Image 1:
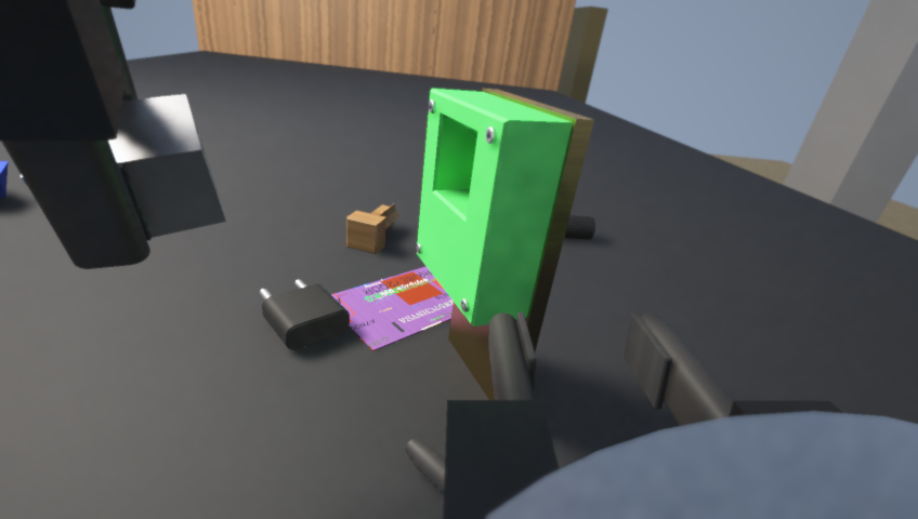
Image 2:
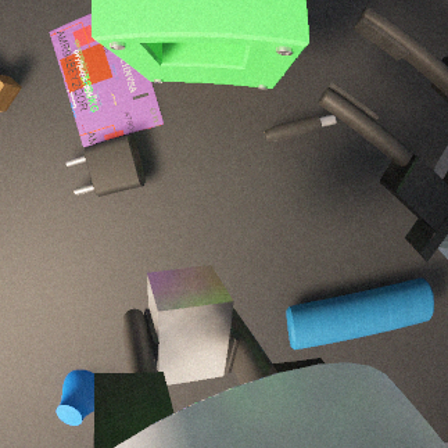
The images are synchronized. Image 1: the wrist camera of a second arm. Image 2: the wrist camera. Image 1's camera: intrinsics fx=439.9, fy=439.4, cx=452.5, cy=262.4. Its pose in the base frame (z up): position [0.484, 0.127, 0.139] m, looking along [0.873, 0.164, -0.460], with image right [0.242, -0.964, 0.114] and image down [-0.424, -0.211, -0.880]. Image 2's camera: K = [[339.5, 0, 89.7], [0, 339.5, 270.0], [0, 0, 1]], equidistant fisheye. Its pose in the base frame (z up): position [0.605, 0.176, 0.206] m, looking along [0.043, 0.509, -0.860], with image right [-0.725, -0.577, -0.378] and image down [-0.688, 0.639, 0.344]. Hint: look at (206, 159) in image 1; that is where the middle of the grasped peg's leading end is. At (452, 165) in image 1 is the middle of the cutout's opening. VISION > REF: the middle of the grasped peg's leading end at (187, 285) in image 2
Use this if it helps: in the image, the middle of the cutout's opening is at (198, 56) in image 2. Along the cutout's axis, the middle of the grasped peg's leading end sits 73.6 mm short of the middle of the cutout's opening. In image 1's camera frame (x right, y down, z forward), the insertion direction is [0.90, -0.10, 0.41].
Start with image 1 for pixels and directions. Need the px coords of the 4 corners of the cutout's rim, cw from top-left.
(440, 115), (476, 133), (464, 218), (433, 190)
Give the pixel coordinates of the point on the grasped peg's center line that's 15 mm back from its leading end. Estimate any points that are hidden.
(141, 170)
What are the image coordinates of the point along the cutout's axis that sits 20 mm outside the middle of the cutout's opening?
(396, 165)
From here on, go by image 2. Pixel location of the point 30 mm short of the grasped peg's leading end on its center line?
(185, 352)
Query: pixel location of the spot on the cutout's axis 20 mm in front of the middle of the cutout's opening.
(198, 118)
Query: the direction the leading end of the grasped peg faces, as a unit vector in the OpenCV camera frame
[-0.14, -0.87, -0.47]
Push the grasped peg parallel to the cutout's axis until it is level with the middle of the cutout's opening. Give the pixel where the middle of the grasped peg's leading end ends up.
(200, 54)
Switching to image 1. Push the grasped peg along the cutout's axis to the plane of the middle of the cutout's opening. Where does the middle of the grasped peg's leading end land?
(453, 159)
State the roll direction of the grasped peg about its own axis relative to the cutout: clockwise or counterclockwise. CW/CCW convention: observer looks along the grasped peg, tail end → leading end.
Clockwise
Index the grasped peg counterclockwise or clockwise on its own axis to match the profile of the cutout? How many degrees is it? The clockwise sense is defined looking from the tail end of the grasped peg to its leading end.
Counterclockwise, 22°
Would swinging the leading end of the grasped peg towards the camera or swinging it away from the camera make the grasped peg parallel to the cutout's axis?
Towards
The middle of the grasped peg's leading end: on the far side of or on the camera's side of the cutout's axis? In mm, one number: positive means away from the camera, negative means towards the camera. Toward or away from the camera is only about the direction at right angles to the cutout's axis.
-1
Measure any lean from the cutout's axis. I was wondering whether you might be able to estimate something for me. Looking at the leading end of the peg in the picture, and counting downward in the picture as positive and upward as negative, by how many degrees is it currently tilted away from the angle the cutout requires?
-10°
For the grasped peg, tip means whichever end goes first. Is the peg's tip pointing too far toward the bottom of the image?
No
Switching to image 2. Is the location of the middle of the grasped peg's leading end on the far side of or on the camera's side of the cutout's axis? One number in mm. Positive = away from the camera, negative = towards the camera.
-2
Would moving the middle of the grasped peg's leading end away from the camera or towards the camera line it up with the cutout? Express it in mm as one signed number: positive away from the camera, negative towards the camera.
2
